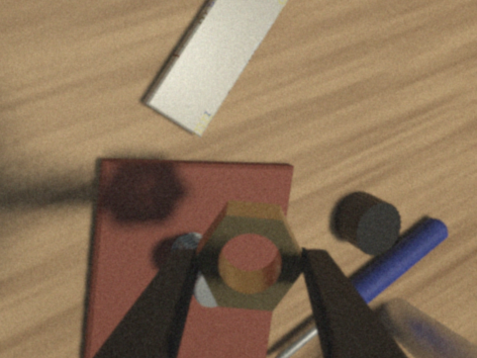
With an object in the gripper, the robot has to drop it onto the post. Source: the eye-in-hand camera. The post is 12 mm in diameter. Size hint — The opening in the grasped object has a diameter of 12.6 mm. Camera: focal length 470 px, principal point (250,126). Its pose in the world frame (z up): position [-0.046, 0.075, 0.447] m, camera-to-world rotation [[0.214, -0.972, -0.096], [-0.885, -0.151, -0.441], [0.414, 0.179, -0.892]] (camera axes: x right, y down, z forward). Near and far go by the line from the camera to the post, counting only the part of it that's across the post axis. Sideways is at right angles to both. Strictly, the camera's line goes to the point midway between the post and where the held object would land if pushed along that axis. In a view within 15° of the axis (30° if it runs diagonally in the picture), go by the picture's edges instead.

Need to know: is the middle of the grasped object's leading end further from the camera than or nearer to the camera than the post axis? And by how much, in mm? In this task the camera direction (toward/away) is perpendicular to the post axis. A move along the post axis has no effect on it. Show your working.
Leading end at (250,243), post at (216,287)
Gap along the axis ≈ 17.7 mm
Pushed straight on, it lands at (221,215)
Its miss has a component of 49.8 px nearer to the camera
Scale that way ≈ 3.31 px/mm
Offset = 49.8 / 3.31 = 15.0 mm
=> nearer, 15.0 mm
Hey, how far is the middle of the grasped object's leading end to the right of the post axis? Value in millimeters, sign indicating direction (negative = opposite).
12.6
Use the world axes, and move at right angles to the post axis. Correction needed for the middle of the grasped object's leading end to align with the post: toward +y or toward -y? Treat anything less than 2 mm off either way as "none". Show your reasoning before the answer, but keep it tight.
Move to the right ≈ -12.6 mm, along [0.75, -0.66, 0.00]
Move further from the camera ≈ 15.0 mm, along [-0.66, -0.75, 0.00]
y: -12.6 × -0.66 + 15.0 × -0.75 = -2.9 mm
=> -y
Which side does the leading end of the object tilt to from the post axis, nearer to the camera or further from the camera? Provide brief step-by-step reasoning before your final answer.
Leading end at (250,243)
10 mm back along its center line: (249,263)
If it were straight, that would be at (270,263)
The difference has a component of 11.6 px nearer to the camera
At about 4.11 px/mm, that's 11.6 / 4.11 = 2.8 mm
Its tail end leans asin(2.8 / 10) = 16° that way, so its leading end points further from the camera
=> further
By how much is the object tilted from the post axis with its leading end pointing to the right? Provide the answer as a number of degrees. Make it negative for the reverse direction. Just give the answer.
18
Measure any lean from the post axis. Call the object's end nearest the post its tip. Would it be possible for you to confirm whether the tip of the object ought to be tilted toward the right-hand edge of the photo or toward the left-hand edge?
It ought to be tilted toward the left-hand edge.
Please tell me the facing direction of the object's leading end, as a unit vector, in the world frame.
[0.05, -0.41, -0.91]
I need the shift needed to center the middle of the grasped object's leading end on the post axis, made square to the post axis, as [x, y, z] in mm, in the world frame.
[-19.3, -3.0, 0.0]
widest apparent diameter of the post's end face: 46 px
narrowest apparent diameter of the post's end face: 36 px
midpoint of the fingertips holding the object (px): (250,256)
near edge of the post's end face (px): (203,273)
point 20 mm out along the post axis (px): (247,331)
